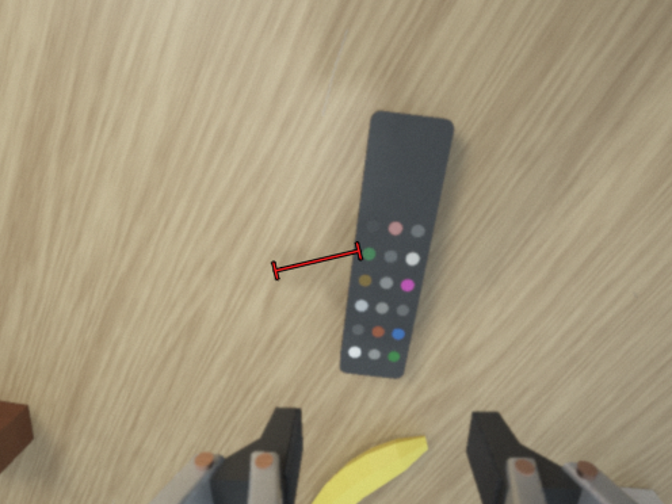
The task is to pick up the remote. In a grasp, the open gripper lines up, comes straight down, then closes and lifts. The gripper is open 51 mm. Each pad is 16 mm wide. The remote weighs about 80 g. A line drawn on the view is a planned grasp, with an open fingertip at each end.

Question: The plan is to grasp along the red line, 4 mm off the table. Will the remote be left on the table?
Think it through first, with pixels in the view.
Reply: Open fingertips: (275, 270) and (358, 250)
Way in: a finger hits the remote at (362, 270).
Answer: Yes
